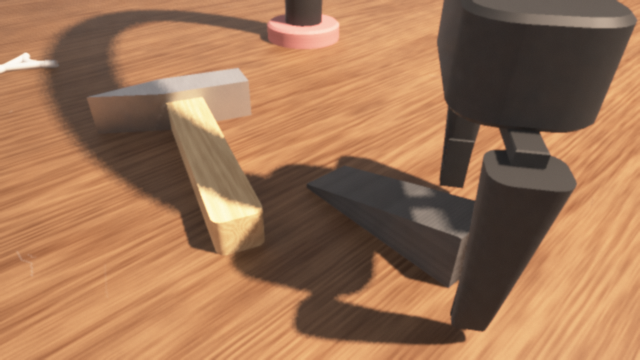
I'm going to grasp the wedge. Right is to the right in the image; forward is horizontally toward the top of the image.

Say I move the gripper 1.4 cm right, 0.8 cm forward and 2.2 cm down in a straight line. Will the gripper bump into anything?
Yes.
